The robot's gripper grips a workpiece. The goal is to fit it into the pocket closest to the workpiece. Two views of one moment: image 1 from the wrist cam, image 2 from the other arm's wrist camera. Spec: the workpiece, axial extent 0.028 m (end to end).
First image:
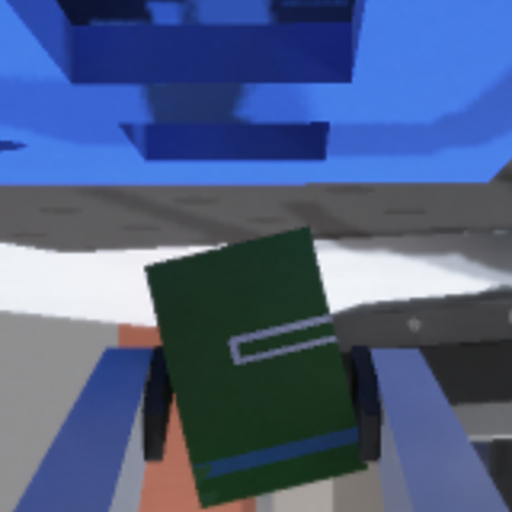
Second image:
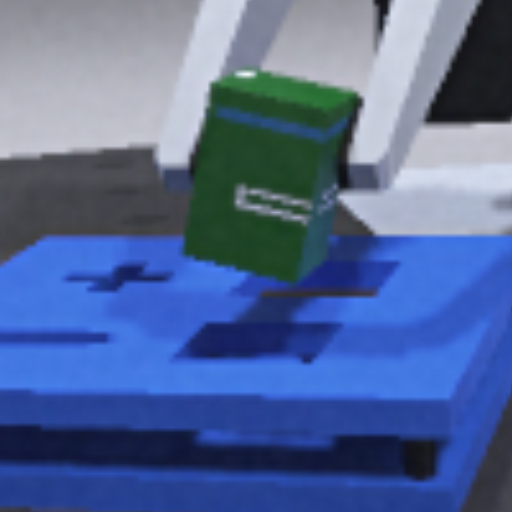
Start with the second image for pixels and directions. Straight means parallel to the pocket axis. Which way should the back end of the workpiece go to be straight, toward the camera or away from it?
Away from the camera, by 3°.
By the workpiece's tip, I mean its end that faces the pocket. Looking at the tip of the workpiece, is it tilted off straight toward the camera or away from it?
Away
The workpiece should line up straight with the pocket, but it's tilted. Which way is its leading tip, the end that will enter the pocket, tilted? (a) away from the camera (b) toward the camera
a
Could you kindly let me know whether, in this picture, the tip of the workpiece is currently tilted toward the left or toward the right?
The tip is tilted toward the left.
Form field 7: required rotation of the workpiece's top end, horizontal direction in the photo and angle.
Left, 13°
